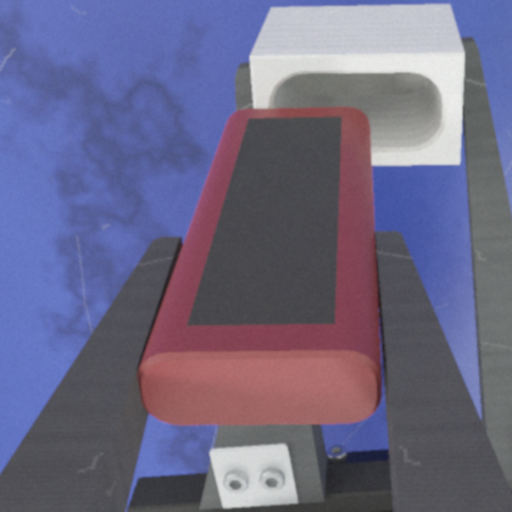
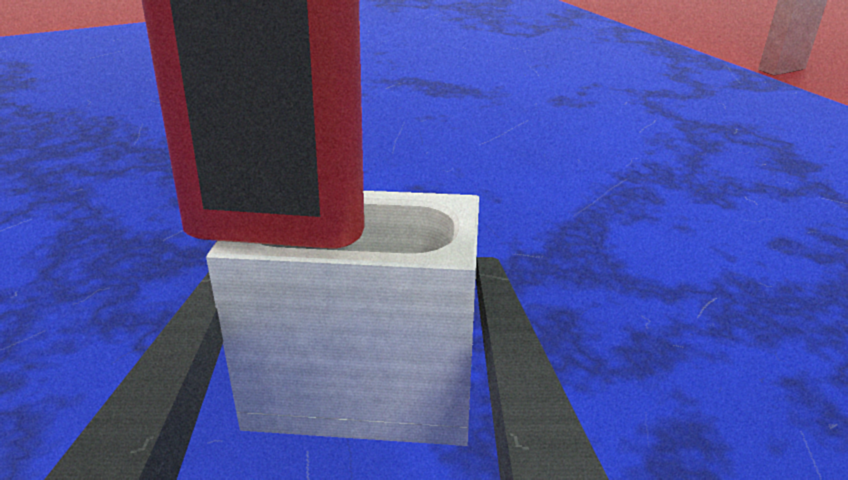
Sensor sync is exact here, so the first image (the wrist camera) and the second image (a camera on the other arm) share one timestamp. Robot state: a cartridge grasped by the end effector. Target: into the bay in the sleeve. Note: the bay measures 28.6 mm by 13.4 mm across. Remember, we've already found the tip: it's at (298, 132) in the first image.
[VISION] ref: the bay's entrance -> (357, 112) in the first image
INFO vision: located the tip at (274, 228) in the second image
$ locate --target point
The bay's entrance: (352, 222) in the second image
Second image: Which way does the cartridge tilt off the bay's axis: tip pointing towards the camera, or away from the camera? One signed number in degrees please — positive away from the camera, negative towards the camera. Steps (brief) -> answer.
Tip at (274, 228)
20 mm back along its center line: (260, 87)
If it were straight, that would be at (256, 87)
The difference has a component of 0.3 px towards the camera
At about 2.74 px/mm, that's 0.3 / 2.74 = 0.1 mm
Its tail end leans asin(0.1 / 20) = 0° that way
=> 0
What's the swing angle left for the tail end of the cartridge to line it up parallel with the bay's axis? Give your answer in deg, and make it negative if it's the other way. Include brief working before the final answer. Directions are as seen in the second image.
Tip at (274, 228)
20 mm back along its center line: (260, 87)
If it were straight, that would be at (256, 87)
The difference has a component of 4.1 px right
At about 8.38 px/mm, that's 4.1 / 8.38 = 0.5 mm
Its tail end leans asin(0.5 / 20) = 1° that way, so its tip points left
=> +1
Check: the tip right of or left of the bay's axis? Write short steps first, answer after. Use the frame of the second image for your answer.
Tip at (274, 228), bay at (352, 222)
Gap along the axis ≈ 0.4 mm
Pushed straight in, it lands at (275, 231)
Its miss has a component of 77.6 px left
Scale that way ≈ 7.3 px/mm
Offset = 77.6 / 7.3 = 10.6 mm
=> left
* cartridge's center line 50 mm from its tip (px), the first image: (274, 291)
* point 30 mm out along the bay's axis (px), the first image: (352, 190)
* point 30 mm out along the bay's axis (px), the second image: (338, 1)
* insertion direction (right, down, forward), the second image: [0.00, 0.85, 0.52]
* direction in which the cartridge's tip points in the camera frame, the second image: [-0.02, 0.85, 0.53]
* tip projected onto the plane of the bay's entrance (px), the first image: (298, 131)
